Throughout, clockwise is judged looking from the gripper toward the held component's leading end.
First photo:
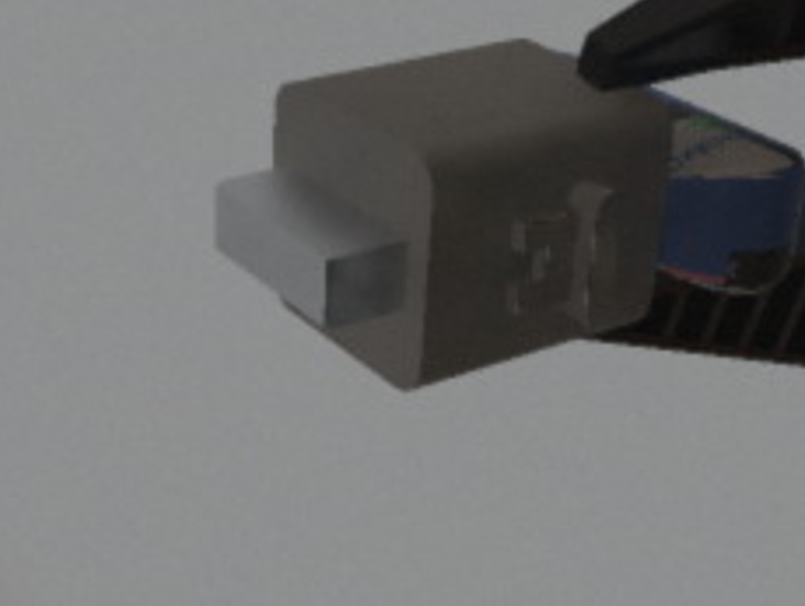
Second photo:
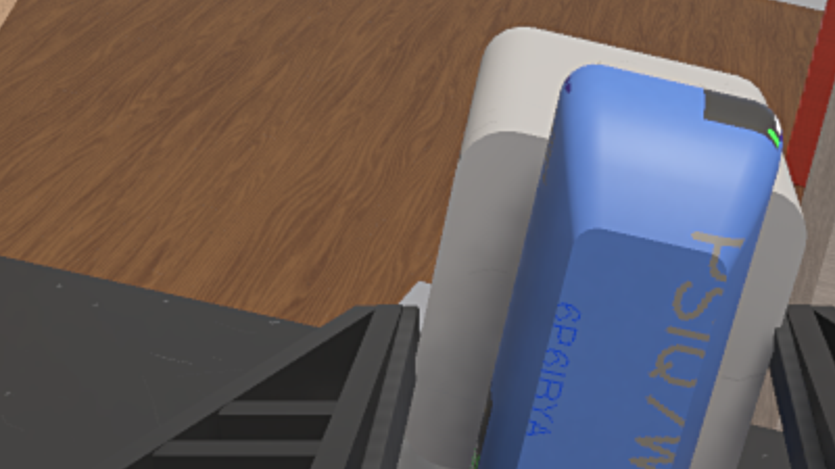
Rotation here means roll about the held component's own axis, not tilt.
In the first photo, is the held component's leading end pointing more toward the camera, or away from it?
toward

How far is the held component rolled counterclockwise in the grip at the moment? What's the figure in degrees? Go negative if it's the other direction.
-13

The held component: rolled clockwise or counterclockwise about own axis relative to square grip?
clockwise
